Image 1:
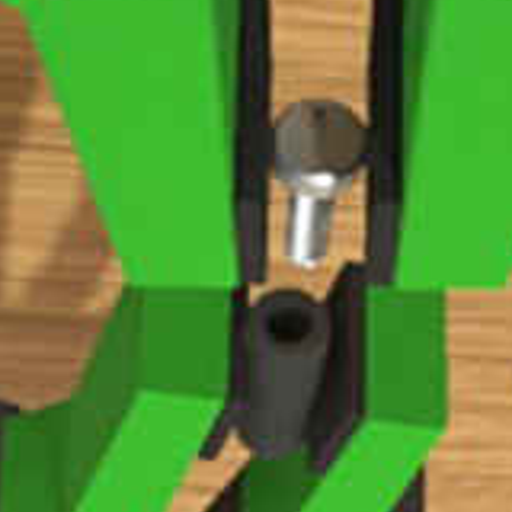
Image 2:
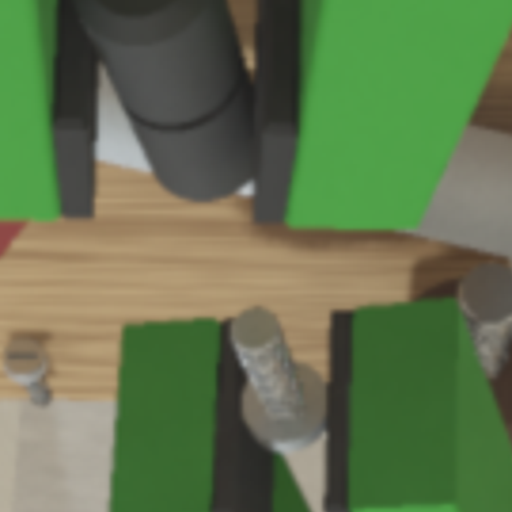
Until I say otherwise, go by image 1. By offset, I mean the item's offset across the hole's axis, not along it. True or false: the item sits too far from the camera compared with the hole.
False
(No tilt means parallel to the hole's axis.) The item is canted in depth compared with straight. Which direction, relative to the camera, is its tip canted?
Away from the camera
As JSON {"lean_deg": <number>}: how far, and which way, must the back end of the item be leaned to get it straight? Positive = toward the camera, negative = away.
{"lean_deg": -5}
